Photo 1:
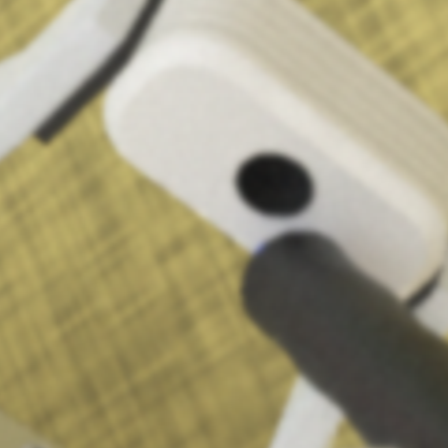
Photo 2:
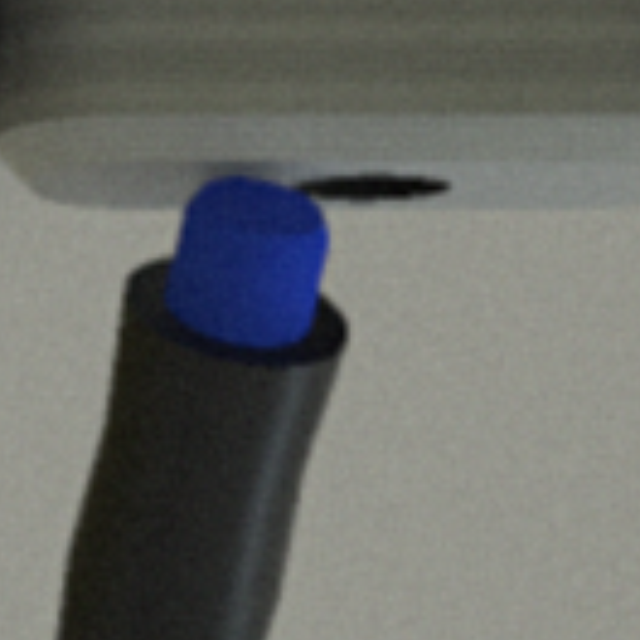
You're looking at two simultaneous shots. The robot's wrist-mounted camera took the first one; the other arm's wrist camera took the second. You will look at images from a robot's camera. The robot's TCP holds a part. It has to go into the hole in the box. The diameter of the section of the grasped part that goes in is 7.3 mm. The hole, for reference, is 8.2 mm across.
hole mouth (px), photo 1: (274, 185)
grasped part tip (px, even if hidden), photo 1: (277, 267)
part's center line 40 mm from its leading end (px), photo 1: (433, 416)
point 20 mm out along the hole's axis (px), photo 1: (230, 314)
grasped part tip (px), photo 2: (261, 205)
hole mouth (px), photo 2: (369, 188)
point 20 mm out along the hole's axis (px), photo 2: (372, 587)
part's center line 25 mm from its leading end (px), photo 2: (160, 632)
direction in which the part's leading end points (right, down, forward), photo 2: [0.19, -0.84, -0.50]
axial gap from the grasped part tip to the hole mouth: 1.9 mm
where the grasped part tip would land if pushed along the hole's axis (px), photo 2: (261, 165)
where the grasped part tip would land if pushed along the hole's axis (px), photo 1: (281, 255)

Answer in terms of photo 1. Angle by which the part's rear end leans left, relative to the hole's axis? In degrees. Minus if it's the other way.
-23

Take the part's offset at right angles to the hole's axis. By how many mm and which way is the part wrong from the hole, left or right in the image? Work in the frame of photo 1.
2.8 mm right

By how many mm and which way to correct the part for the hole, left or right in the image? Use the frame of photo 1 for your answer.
2.8 mm left

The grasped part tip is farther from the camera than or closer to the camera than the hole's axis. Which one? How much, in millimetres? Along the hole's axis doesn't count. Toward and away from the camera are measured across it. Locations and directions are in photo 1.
farther, 8.2 mm

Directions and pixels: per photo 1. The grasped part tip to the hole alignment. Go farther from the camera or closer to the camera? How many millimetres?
closer, 8.2 mm

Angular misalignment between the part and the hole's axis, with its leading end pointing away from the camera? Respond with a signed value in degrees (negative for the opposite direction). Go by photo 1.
28

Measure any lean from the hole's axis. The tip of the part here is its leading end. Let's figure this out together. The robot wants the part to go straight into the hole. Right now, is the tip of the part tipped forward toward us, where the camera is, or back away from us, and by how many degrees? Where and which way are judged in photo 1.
Back away from us, 28 degrees.

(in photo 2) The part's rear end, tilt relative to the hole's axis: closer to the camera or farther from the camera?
farther

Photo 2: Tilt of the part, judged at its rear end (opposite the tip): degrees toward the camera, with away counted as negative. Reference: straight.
-33°

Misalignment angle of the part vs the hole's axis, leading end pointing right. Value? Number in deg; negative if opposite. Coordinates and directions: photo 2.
13
